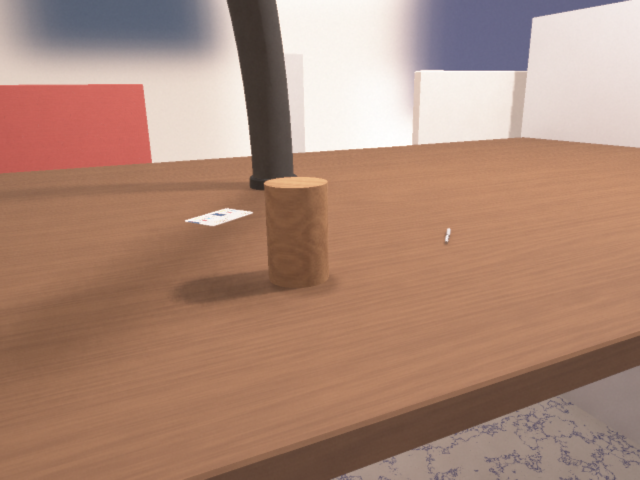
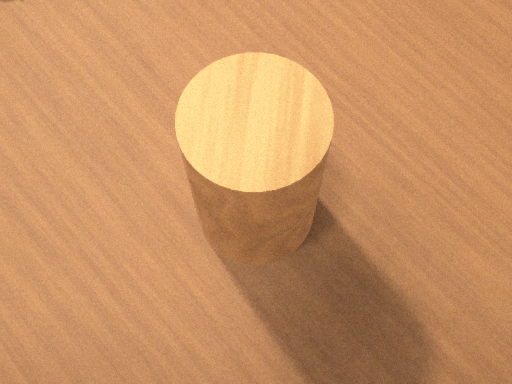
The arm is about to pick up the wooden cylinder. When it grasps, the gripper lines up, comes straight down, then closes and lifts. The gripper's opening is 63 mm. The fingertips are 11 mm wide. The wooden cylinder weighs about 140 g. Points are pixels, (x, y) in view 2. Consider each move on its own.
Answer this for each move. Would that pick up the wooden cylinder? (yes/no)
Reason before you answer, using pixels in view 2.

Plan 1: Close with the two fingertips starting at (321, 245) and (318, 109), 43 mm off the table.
Way in: clear.
The fingers overlap it by 47 mm from their tips.
They meet a corner or a slope.
That's too steep for friction to hold.
Answer: no

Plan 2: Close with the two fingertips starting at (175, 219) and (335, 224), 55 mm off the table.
Way in: clear.
The fingers overlap it by 35 mm from their tips.
They meet a corner or a slope.
That's too steep for friction to hold.
Answer: no

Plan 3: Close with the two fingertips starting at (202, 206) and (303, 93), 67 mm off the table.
Way in: clear.
The fingers overlap it by 23 mm from their tips.
Width at the pads: 56 mm
Once gripped, the pads press on it head-on.
Weight: about 140 g
Center of mass: (255, 171), 1 mm horizontally from the middle of where it's gripped
The pads can hold that.
Answer: yes

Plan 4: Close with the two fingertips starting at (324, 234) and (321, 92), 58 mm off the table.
Way in: clear.
The fingers overlap it by 32 mm from their tips.
They meet a corner or a slope.
That's too steep for friction to hold.
Answer: no

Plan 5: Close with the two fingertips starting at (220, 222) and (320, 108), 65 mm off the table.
Way in: clear.
The fingers overlap it by 25 mm from their tips.
Width at the pads: 55 mm
Once gripped, the pads press on it about 5° from head-on.
Weight: about 140 g
Center of mass: (255, 171), 9 mm horizontally from the middle of where it's gripped
The pads can hold that.
Answer: yes

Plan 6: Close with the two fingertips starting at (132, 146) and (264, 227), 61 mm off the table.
Way in: a finger hits the wooden cylinder at (275, 187).
Answer: no

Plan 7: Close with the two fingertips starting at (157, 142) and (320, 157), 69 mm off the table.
Way in: a finger hits the wooden cylinder at (333, 126).
Answer: no
